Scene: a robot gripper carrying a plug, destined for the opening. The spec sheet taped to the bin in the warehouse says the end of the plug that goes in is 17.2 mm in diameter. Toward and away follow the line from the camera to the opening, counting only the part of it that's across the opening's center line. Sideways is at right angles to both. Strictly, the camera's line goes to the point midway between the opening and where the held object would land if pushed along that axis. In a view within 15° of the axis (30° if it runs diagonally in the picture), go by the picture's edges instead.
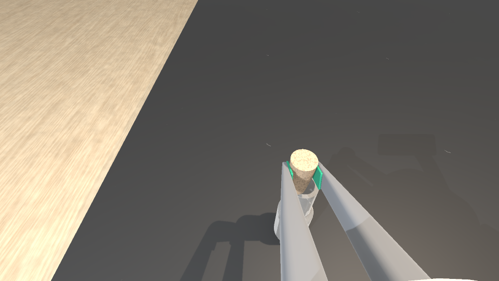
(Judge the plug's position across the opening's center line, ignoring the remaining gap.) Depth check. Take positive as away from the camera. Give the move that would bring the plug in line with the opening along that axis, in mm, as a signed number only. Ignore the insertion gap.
+6.0

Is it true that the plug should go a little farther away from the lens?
Yes

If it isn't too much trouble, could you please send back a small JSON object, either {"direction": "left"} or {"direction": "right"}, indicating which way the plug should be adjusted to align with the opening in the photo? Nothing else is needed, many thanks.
{"direction": "right"}
